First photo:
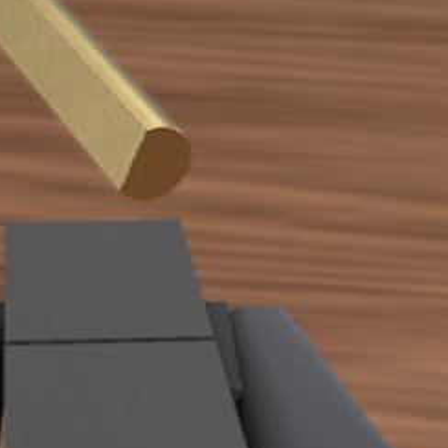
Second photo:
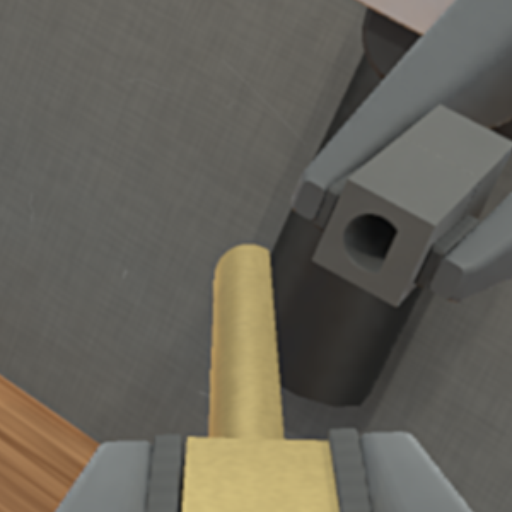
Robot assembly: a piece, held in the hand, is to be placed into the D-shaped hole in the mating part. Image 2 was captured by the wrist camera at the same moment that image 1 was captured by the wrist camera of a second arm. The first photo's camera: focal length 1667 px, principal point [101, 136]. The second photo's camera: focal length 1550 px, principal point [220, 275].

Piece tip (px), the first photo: [153, 164]
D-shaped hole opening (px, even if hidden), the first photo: [92, 301]
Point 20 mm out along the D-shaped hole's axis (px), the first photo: [81, 210]
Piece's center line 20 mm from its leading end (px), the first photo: [66, 65]
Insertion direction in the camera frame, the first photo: [0.05, 0.29, -0.95]
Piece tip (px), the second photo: [248, 276]
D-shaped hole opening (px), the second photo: [372, 243]
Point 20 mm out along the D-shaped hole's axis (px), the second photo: [315, 297]
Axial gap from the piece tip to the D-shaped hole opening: 26.8 mm
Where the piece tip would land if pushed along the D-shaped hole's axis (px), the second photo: [331, 207]
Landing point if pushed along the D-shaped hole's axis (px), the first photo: [184, 277]
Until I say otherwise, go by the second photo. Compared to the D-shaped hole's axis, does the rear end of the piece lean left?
No
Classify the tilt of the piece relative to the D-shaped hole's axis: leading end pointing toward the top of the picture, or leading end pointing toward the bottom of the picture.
Down
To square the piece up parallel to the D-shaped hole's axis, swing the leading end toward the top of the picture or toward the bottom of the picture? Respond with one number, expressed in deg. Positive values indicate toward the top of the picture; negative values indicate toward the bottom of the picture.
4.3
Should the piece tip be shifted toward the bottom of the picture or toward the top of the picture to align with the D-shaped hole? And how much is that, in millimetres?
Down, 4.1 mm
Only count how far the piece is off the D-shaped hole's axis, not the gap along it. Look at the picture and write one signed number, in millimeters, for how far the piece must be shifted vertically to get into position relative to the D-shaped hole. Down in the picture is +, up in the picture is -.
+4.1 mm
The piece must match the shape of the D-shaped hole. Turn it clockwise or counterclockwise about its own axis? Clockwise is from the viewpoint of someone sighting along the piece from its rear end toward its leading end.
Clockwise
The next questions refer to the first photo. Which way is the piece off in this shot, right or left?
It's off to the right.
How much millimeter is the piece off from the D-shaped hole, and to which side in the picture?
6.9 mm to the right
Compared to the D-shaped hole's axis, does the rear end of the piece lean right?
No
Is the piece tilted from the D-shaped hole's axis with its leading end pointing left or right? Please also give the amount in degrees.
Right, 17.6 degrees
